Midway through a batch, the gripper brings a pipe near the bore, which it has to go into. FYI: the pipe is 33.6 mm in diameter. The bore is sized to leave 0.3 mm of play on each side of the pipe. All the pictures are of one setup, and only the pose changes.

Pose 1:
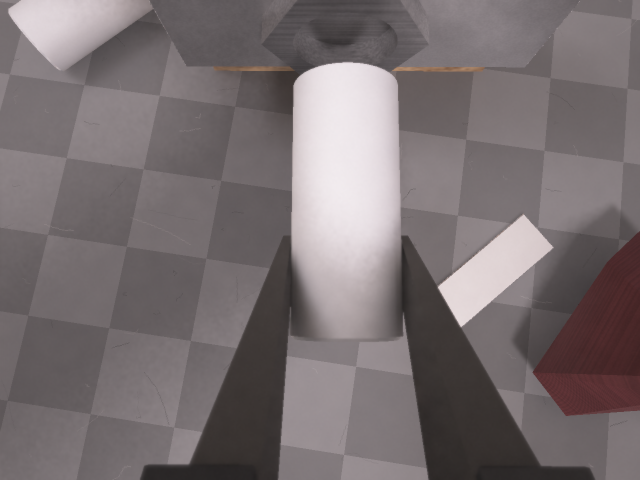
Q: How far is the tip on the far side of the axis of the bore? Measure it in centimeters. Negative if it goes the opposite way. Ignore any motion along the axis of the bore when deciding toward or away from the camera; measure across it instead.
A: -0.01
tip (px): (345, 89)
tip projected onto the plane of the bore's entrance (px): (345, 44)
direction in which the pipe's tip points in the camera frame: [0.00, -0.99, 0.15]
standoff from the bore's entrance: 1.56 cm

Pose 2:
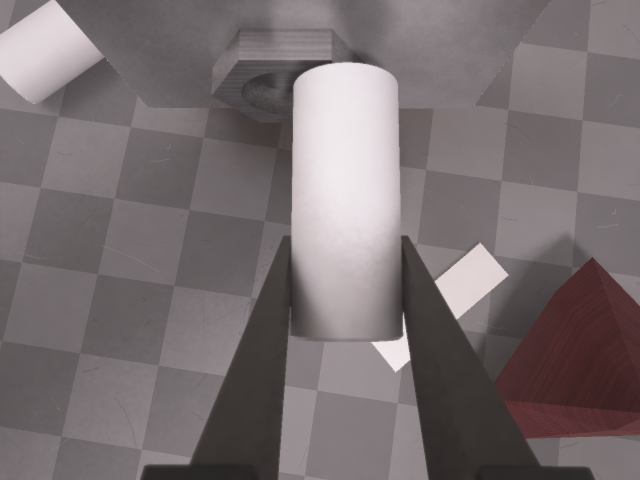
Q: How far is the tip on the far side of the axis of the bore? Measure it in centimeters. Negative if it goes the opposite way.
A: -1.13
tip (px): (345, 89)
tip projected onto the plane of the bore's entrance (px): (345, 80)
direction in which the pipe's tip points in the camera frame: [0.00, -0.99, 0.15]
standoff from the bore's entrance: 0.29 cm

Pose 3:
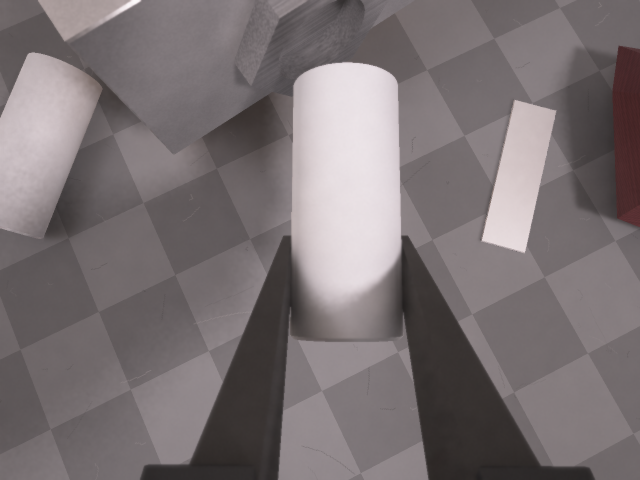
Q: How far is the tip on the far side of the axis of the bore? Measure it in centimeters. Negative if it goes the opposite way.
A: 0.07
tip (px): (345, 89)
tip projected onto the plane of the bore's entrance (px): (315, 48)
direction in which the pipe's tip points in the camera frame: [0.00, -0.99, 0.15]
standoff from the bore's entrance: 1.74 cm

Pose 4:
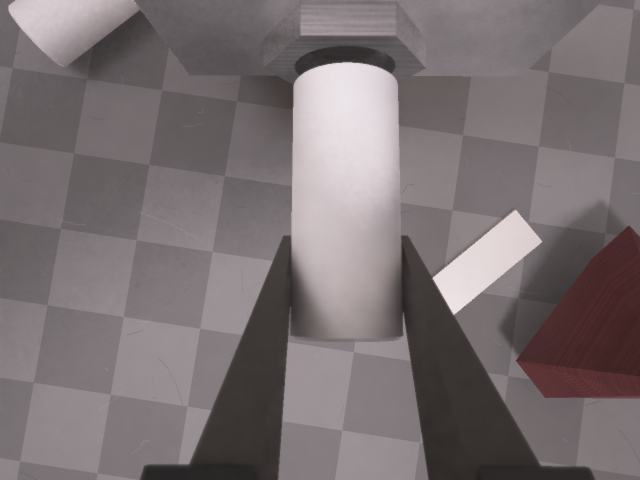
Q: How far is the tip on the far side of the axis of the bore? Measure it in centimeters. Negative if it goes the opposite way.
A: -0.70
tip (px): (345, 89)
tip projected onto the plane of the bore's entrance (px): (345, 59)
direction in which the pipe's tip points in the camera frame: [0.00, -0.99, 0.15]
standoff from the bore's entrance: 0.97 cm

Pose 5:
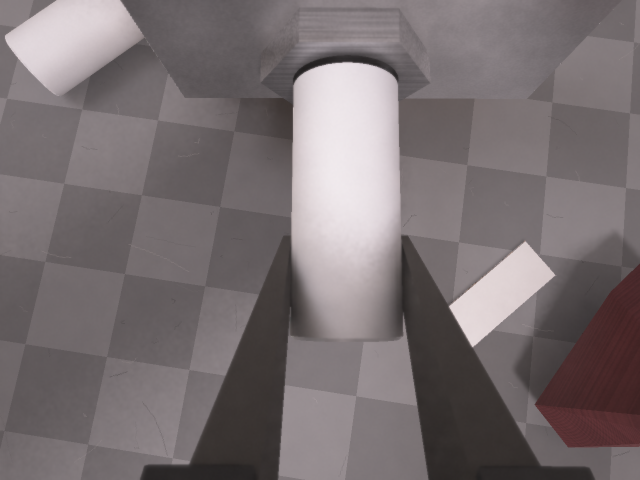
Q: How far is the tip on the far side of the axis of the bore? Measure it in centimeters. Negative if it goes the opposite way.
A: 0.00
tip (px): (345, 89)
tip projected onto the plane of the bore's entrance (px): (345, 83)
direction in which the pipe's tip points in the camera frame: [0.00, -0.99, 0.15]
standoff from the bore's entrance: 0.22 cm

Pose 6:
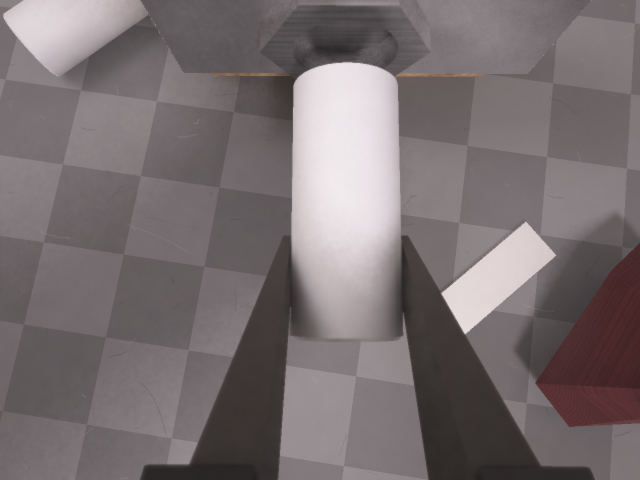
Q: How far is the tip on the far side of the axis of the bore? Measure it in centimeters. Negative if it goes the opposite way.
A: 0.24
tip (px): (345, 89)
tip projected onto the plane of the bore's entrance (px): (345, 56)
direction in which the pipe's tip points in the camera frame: [0.00, -0.99, 0.15]
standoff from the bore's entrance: 1.15 cm

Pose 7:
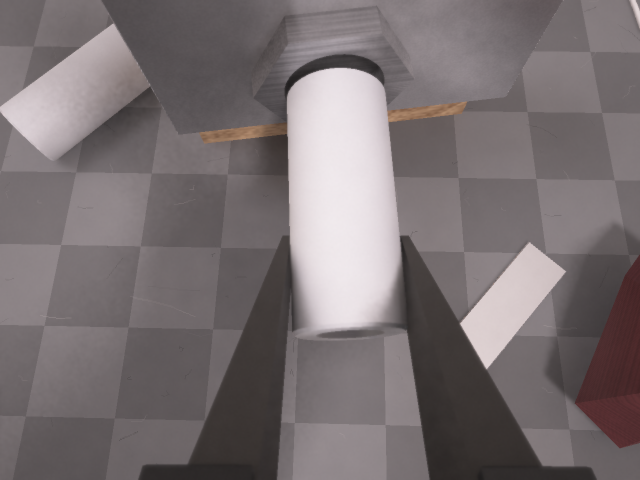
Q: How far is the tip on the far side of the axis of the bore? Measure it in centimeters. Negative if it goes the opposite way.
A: 0.25
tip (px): (336, 100)
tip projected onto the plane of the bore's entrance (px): (335, 93)
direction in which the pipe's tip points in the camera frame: [-0.04, -0.95, 0.32]
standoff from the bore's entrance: 0.27 cm
